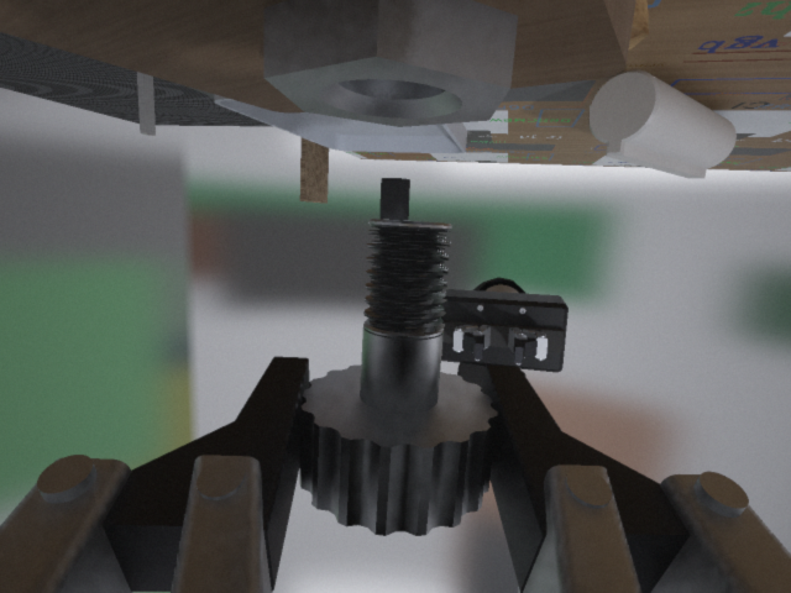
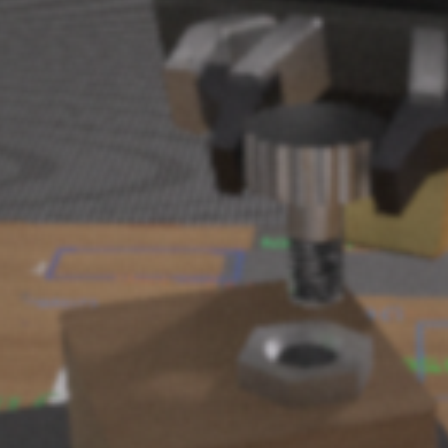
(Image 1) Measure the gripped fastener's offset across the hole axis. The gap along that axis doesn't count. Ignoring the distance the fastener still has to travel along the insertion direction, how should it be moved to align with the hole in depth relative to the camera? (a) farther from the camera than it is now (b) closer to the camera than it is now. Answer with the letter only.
b
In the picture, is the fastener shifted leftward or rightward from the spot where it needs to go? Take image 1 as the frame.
It's shifted rightward.
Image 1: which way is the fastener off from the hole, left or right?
right
